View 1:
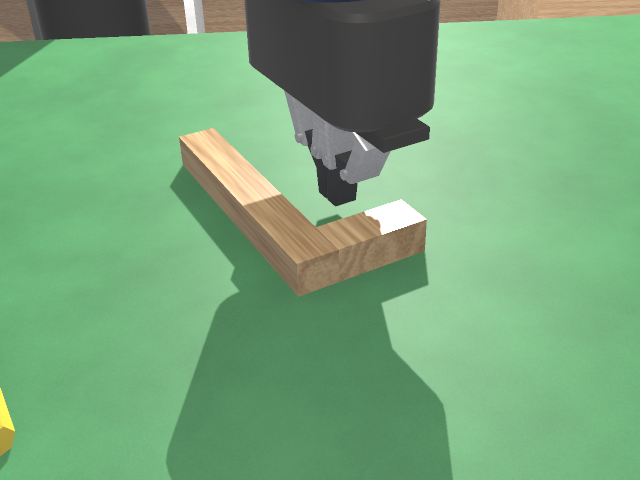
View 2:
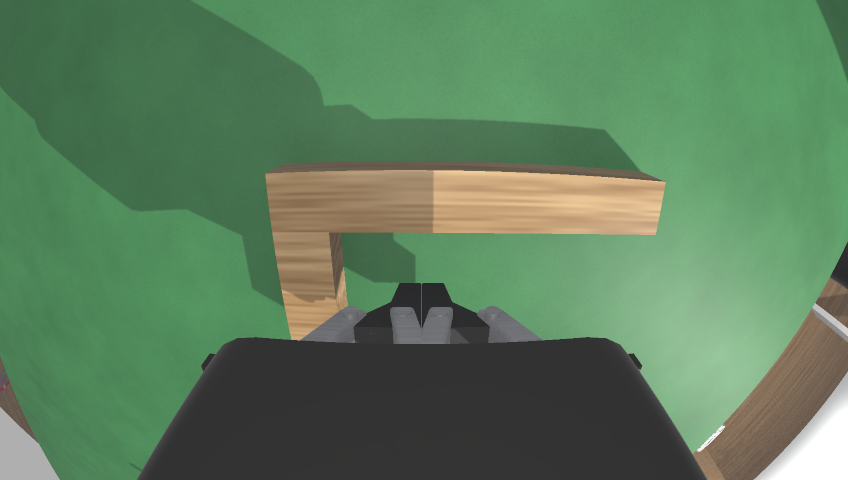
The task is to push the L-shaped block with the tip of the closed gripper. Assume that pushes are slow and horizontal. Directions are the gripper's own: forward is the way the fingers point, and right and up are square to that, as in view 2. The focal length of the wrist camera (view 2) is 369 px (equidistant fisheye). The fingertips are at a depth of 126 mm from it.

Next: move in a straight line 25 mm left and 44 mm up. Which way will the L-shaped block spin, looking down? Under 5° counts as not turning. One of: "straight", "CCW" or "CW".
CW

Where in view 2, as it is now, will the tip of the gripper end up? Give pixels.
[341, 169]

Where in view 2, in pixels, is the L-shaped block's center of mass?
[432, 218]

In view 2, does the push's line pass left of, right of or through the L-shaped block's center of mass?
Left of it
